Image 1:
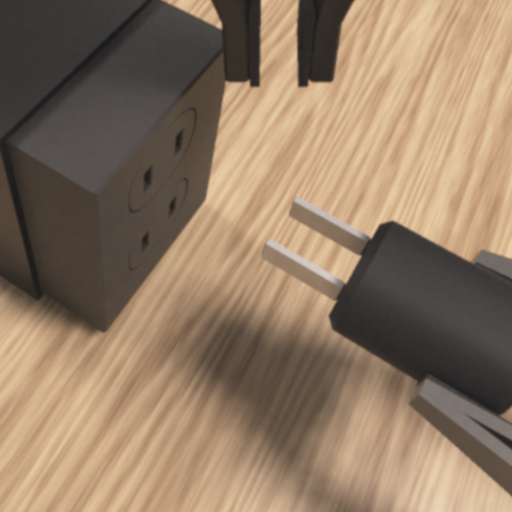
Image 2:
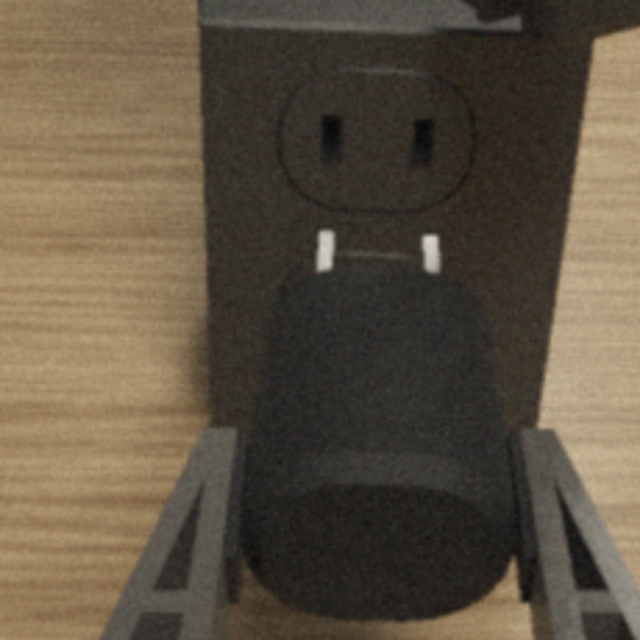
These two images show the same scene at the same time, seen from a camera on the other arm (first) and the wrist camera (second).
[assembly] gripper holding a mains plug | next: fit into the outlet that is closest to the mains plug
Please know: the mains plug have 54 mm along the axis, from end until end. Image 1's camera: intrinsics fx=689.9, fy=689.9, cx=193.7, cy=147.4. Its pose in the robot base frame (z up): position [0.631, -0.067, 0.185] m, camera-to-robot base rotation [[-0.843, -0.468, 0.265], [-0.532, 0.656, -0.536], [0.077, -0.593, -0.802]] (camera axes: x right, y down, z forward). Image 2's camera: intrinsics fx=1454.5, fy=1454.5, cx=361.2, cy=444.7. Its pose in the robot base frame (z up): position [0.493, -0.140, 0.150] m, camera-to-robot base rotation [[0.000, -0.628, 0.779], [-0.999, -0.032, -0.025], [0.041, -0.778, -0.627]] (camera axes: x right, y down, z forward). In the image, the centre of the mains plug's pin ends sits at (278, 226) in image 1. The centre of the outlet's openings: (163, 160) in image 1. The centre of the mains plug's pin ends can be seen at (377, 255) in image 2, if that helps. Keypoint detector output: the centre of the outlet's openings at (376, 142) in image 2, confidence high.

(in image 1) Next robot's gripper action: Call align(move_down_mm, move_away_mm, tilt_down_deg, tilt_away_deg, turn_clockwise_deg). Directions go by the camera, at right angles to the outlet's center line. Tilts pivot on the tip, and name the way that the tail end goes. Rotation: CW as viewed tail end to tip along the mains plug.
align(-0.1, 0.2, 0, 0, 0)
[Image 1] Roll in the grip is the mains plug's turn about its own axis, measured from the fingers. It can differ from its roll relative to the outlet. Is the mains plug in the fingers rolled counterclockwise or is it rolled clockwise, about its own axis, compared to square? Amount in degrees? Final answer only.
Clockwise, 2°
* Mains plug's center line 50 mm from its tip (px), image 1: (499, 352)
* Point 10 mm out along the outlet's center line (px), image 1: (200, 181)
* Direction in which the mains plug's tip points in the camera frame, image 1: [-0.84, -0.47, 0.27]
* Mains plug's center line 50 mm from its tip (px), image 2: (379, 525)
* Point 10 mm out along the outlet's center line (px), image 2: (377, 177)
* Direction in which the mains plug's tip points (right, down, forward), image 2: [0.00, -0.63, 0.78]
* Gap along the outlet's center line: 30.0 mm
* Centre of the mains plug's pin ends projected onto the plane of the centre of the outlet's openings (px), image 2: (375, 142)
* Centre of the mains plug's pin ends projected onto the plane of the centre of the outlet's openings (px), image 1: (163, 160)
